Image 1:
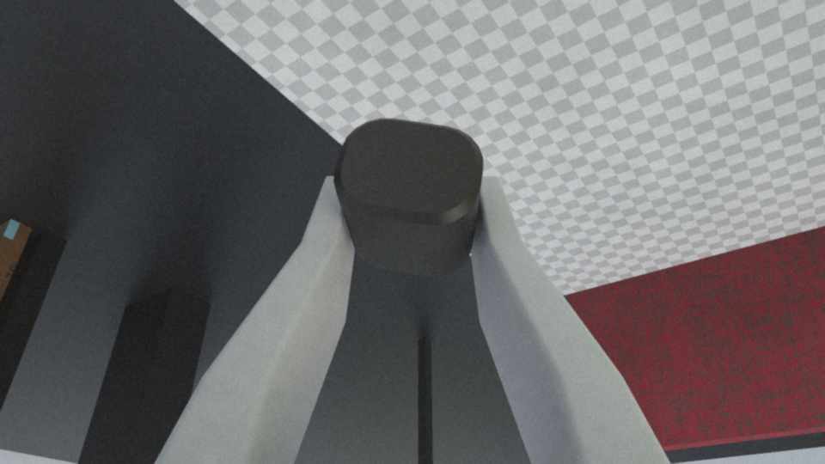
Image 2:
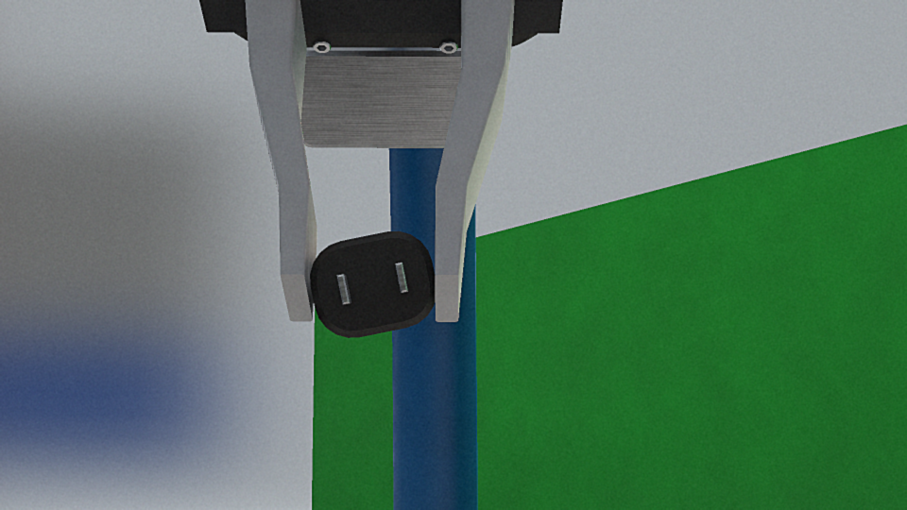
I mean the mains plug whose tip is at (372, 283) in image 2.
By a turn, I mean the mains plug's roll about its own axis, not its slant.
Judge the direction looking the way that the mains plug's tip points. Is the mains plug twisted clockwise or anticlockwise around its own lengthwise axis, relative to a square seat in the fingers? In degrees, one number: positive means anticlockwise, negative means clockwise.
-12
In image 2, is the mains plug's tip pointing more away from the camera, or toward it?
Toward
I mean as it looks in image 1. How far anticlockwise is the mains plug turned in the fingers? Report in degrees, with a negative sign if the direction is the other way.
-12
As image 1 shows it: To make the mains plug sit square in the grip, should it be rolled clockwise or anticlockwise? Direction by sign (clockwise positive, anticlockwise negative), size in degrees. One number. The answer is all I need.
-12
